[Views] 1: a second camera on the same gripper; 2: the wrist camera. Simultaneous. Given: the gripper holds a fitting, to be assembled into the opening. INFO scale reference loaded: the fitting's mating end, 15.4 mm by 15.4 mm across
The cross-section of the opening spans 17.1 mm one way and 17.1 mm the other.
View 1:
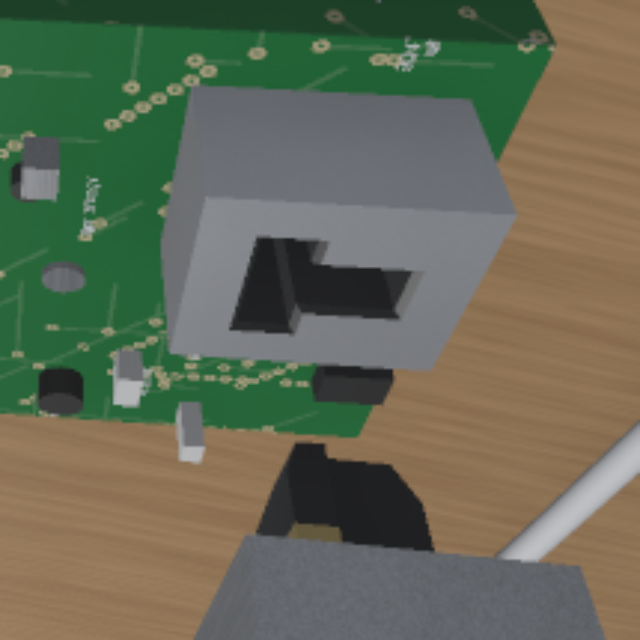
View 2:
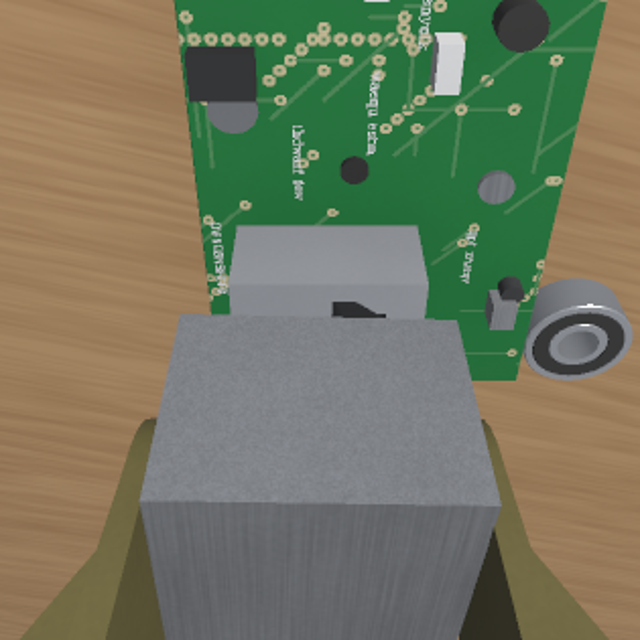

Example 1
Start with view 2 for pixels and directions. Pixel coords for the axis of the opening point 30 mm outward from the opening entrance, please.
(330, 525)
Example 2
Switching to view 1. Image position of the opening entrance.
(327, 291)
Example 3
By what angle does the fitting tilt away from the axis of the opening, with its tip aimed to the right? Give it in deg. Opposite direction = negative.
0.3
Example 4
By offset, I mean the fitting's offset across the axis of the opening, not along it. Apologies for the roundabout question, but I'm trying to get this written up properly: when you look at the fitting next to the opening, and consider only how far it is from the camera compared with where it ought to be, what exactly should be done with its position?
Move it closer to the camera
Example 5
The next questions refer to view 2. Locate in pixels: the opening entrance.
(327, 354)
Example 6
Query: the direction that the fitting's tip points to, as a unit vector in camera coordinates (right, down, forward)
[-0.01, -0.57, 0.82]
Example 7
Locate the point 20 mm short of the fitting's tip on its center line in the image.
(314, 455)
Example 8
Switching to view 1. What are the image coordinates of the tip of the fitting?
(334, 469)
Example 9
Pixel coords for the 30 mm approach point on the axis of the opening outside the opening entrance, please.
(394, 600)
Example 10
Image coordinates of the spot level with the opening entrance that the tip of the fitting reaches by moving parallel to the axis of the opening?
(315, 371)
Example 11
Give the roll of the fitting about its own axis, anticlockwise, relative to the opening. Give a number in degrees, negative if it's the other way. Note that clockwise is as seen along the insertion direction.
-2.1
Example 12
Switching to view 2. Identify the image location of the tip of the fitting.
(313, 330)
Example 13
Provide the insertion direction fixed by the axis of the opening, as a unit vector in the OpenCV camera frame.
[0.00, -0.57, 0.82]
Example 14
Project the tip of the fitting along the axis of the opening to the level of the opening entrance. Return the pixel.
(313, 276)
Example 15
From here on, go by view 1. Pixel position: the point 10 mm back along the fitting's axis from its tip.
(353, 568)
